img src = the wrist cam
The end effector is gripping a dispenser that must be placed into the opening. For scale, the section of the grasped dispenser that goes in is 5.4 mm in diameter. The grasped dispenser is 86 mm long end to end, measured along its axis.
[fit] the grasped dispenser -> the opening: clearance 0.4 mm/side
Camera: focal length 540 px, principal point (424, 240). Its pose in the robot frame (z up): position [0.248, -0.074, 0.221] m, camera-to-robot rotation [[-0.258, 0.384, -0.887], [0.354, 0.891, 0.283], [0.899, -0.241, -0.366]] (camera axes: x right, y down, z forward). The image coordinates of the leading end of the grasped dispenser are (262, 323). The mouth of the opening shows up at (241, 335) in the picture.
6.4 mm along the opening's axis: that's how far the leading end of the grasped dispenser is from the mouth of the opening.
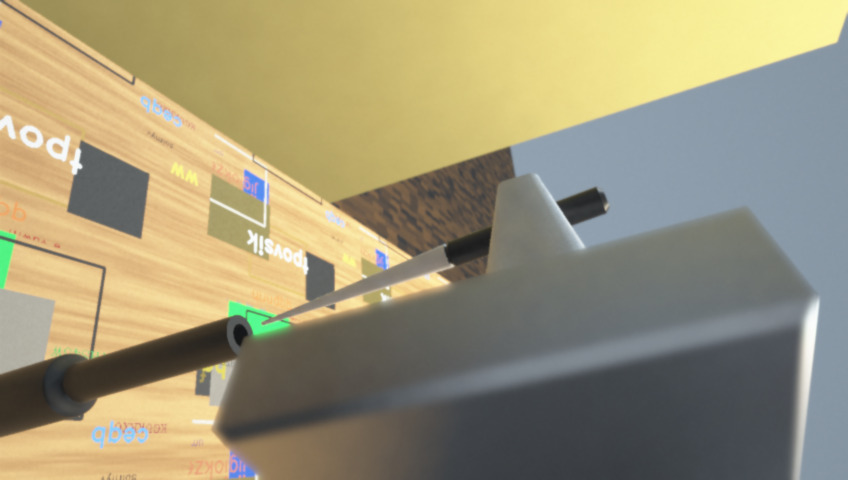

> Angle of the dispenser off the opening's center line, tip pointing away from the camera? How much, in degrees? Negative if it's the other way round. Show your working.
If it were straight, the dispenser would be seen about 57° from end-on
It's seen about 55° from end-on
Its back end leans 57 - 55 = 2° nearer to the camera, so its tip points further from the camera
Final answer: +2
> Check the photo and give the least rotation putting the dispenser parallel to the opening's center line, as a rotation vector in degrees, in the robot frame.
[-4, -1, -1]
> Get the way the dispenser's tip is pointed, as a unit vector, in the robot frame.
[0.11, 0.07, -0.99]
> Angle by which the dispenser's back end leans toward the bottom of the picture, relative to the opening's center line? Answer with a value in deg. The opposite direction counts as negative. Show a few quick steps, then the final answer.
Tip at (262, 323)
50 mm back along its center line: (445, 257)
If it were straight, that would be at (451, 267)
The difference has a component of 12.0 px toward the top of the picture
At about 4.48 px/mm, that's 12.0 / 4.48 = 2.7 mm
Its back end leans asin(2.7 / 50) = 3° that way, so its tip points toward the bottom of the picture
Final answer: -3
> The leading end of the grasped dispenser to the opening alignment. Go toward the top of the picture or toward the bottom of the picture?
down
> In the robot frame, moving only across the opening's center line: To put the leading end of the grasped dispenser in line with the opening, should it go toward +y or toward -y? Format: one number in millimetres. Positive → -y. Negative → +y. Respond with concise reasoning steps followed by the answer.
Move toward the bottom of the picture ≈ 1.3 mm, along [0.36, 0.93, 0.05]
Move further from the camera ≈ -0.4 mm, along [-0.92, 0.36, -0.12]
y: 1.3 × 0.93 + -0.4 × 0.36 = 1.1 mm
Final answer: -1.1
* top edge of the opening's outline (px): (237, 323)
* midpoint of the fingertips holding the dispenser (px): (526, 209)
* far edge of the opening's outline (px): (248, 333)
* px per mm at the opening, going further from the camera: 2.4
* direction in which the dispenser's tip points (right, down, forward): [-0.90, 0.34, 0.29]
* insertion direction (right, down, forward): [-0.93, 0.29, 0.25]
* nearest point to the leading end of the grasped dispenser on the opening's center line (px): (262, 329)
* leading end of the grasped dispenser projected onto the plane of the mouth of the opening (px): (240, 330)
